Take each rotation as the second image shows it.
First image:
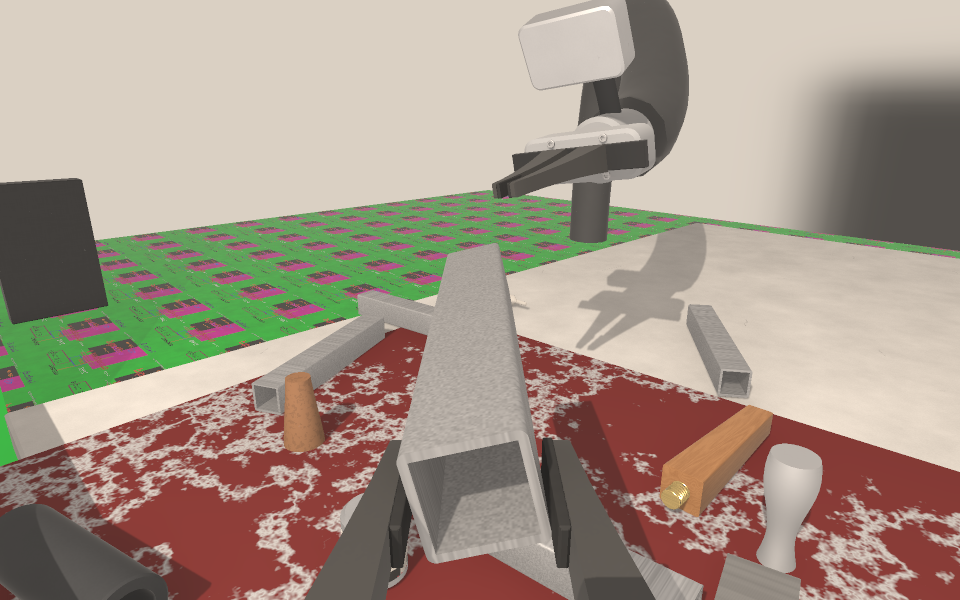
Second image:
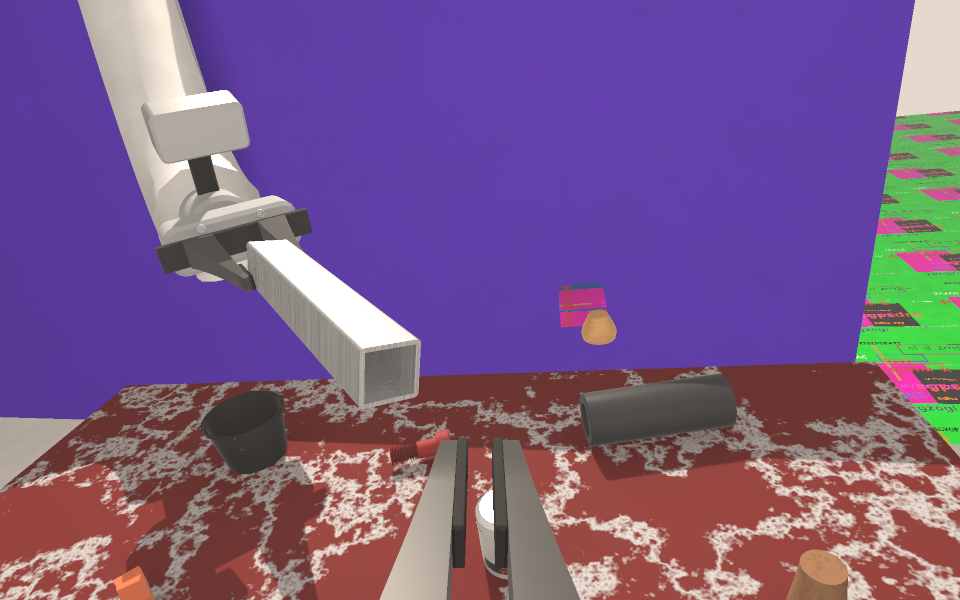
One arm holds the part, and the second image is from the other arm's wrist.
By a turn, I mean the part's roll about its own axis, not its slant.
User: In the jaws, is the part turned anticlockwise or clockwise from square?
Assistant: clockwise

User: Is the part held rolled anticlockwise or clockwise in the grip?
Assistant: clockwise

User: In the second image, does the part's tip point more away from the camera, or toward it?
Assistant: toward
